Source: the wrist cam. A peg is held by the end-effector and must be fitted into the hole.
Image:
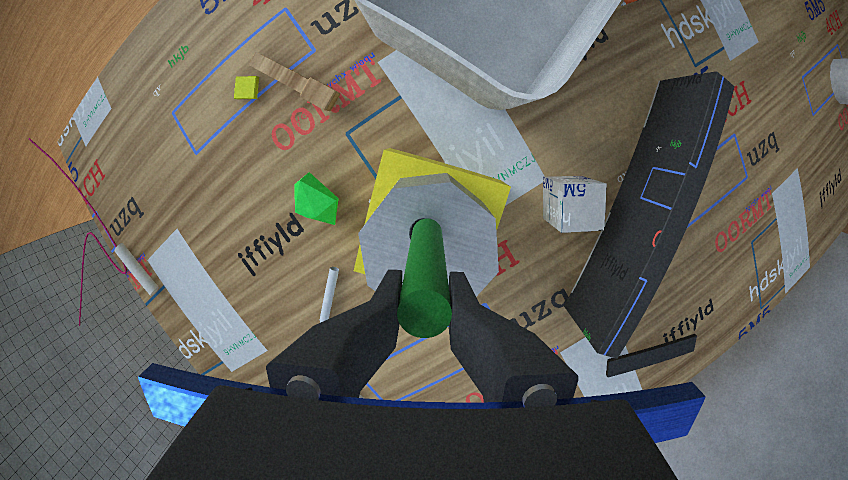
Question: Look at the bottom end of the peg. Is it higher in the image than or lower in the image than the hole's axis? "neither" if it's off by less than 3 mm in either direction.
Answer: neither

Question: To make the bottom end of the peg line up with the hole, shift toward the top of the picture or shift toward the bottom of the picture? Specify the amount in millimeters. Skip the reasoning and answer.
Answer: down, 1 mm
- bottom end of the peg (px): (427, 232)
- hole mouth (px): (425, 233)
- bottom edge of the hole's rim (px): (425, 247)
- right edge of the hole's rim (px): (440, 233)
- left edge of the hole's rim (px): (410, 233)
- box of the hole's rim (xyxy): [410, 218, 440, 247]
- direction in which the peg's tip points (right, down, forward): [0.02, -0.26, 0.97]
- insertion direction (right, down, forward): [0.02, -0.27, 0.96]
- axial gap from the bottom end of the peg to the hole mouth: 1 mm
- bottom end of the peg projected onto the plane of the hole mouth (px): (427, 232)
